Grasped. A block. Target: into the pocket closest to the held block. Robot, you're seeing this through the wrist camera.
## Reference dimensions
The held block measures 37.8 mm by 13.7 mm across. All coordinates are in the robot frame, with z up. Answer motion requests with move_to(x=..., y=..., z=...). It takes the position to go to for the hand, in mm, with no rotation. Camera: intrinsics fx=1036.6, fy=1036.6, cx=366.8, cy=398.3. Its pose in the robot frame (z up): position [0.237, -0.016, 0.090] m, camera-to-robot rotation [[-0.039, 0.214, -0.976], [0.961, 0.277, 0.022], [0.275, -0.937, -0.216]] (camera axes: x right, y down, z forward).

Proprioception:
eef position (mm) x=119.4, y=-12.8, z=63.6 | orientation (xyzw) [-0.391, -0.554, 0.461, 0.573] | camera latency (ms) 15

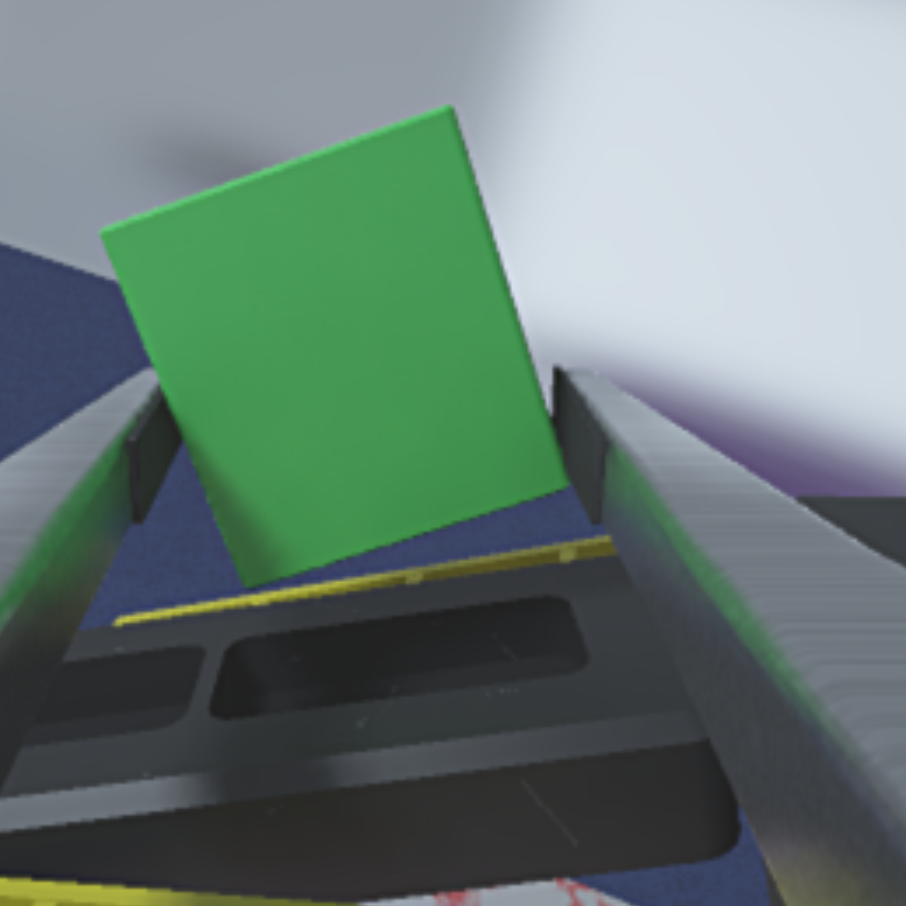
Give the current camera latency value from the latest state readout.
15 ms

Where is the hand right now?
x=119.4, y=-12.8, z=63.6
